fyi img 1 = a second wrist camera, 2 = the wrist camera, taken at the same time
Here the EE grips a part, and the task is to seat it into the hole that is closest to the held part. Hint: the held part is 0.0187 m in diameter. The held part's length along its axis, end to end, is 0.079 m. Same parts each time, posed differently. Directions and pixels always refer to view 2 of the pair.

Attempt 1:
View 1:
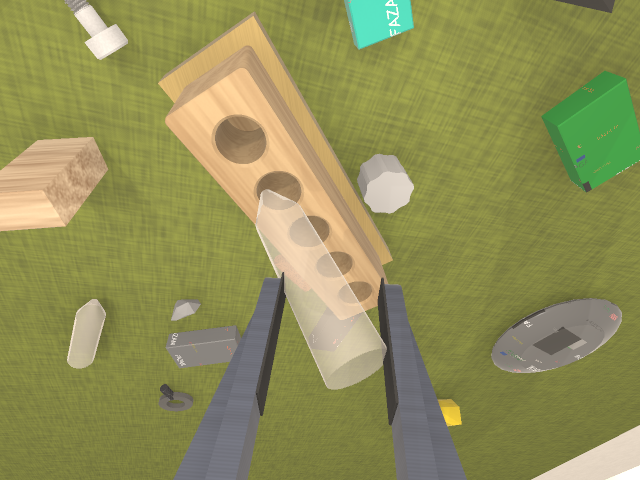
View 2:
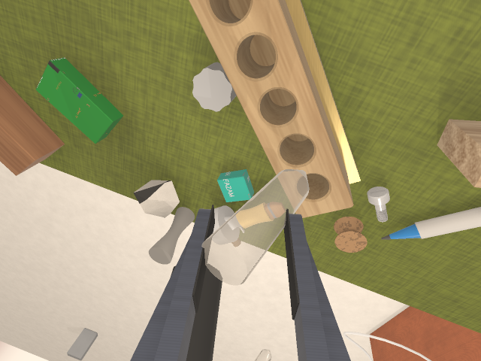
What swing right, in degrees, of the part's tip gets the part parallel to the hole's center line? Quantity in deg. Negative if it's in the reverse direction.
-17.6

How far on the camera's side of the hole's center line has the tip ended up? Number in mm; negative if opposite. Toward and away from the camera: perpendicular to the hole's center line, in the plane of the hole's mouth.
-7.8
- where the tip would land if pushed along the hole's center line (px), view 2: (302, 163)
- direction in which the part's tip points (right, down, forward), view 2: [0.52, -0.40, 0.76]

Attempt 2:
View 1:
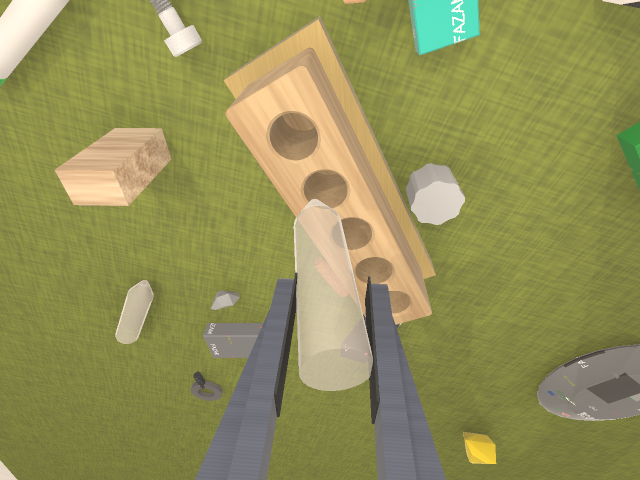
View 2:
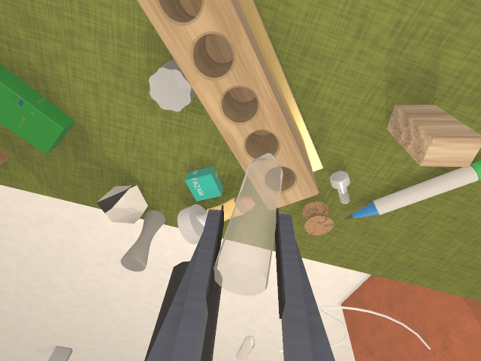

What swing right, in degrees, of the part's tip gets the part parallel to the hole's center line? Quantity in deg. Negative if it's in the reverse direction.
-8.1

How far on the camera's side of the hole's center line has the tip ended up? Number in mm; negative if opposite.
-0.7
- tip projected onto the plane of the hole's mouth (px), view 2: (268, 147)
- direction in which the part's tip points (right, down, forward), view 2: [0.21, -0.59, 0.78]

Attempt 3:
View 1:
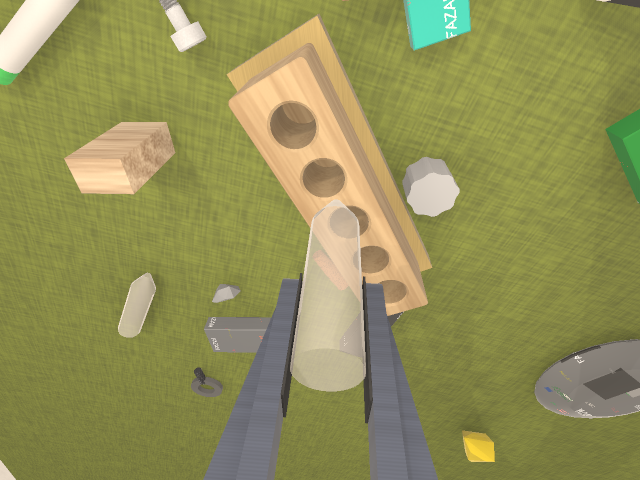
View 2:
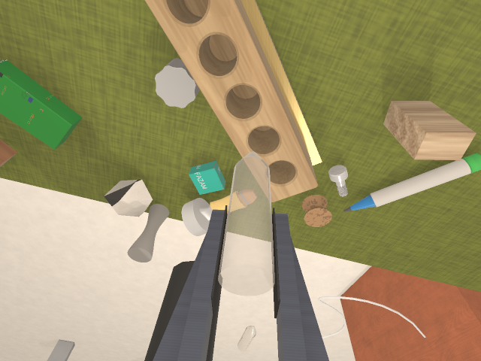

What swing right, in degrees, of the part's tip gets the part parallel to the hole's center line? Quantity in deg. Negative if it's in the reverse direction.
0.0

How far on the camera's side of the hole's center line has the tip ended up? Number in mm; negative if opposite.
1.5
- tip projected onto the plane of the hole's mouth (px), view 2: (253, 139)
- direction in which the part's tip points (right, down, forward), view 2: [0.07, -0.61, 0.79]

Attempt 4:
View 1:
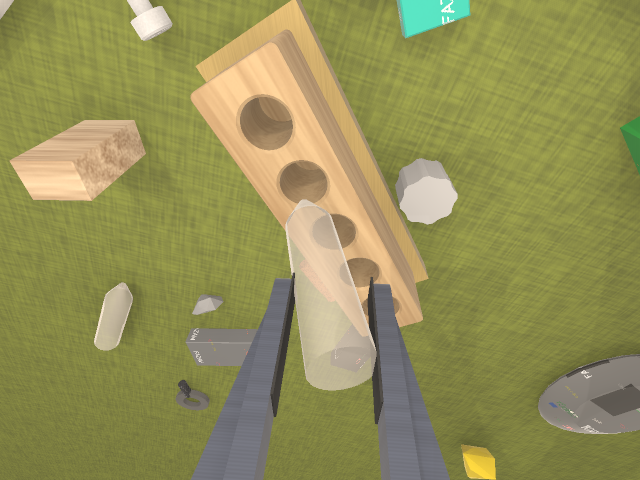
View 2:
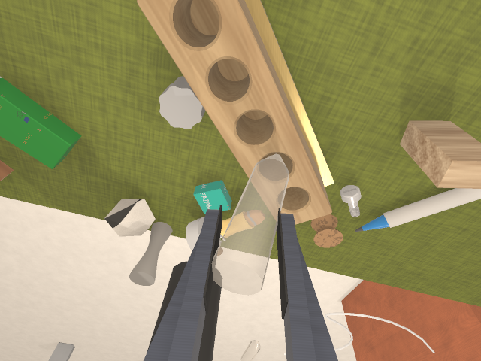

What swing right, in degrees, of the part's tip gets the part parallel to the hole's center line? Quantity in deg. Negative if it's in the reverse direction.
-12.6

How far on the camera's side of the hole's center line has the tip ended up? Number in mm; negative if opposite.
8.2
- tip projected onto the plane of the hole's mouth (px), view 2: (276, 156)
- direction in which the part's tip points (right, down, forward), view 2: [0.28, -0.58, 0.76]

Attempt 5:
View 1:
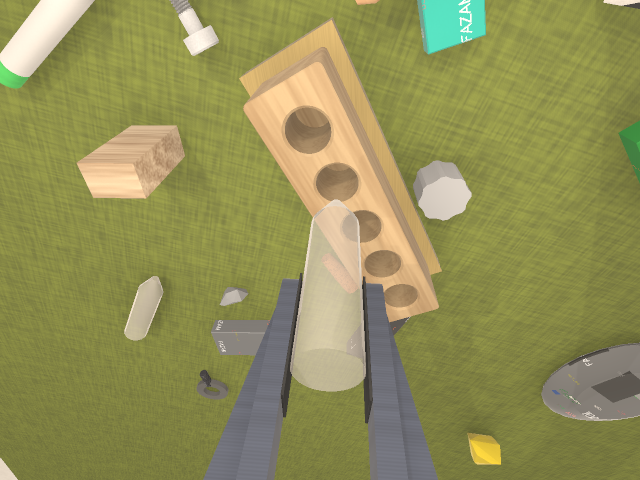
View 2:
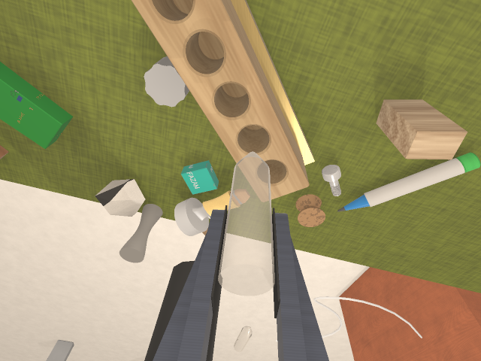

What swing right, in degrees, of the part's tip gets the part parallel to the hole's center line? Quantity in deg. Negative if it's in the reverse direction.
0.0

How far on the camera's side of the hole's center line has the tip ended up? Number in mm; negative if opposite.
0.0
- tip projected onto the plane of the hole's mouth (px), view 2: (253, 140)
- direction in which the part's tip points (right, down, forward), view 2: [0.07, -0.61, 0.79]
